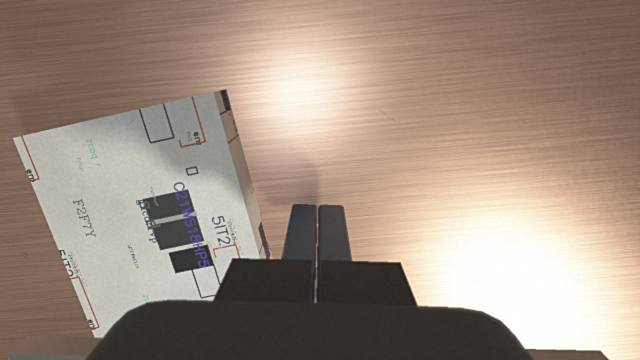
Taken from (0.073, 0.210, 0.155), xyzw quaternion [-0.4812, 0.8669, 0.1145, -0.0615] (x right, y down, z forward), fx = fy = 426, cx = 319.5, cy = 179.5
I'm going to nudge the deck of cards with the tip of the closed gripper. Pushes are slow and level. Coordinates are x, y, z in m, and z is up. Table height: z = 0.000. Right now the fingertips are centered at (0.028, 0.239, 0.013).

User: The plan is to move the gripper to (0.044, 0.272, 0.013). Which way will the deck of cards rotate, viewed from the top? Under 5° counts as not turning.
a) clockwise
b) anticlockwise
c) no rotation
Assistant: c

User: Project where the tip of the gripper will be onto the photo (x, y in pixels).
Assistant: (216, 231)
